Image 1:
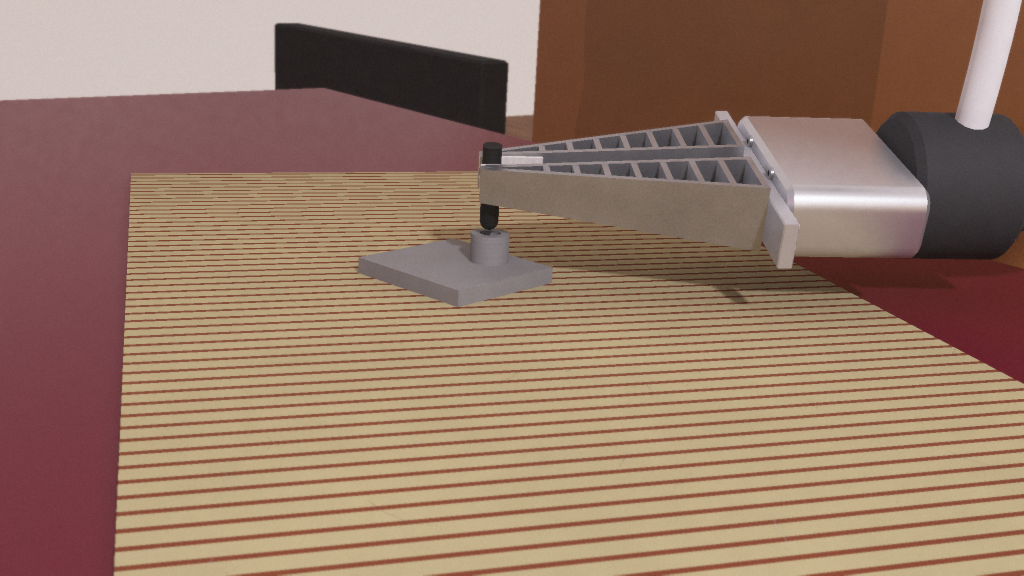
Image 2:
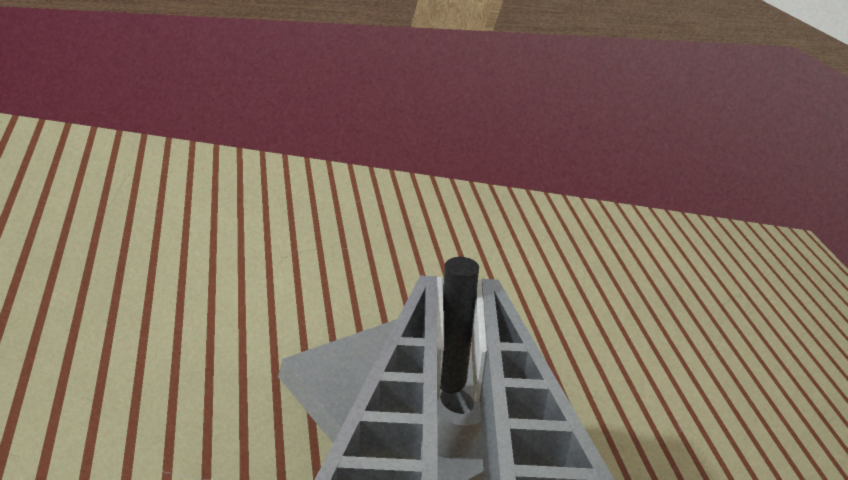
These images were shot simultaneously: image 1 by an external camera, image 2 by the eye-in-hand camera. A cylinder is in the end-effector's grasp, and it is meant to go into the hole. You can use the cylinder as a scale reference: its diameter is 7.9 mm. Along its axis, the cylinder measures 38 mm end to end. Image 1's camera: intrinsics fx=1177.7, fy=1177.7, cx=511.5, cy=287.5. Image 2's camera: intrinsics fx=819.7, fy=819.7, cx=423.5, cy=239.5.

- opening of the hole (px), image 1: [490, 232]
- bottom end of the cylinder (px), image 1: [488, 228]
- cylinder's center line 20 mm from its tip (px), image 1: [490, 185]
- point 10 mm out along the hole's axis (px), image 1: [491, 209]
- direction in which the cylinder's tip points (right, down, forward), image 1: [-0.05, 0.87, 0.48]
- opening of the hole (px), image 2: [457, 400]
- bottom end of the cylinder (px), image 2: [450, 389]
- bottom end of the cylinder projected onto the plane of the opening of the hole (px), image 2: [447, 395]
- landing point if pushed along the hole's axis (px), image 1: [488, 234]
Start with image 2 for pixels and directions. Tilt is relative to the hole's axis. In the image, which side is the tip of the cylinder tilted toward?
Right
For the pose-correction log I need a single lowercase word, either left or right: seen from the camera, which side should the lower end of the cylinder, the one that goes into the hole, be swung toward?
left
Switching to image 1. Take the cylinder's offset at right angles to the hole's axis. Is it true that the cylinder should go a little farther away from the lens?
Yes
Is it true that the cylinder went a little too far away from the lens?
No
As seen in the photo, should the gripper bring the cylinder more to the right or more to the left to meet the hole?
It should bring it more to the right.
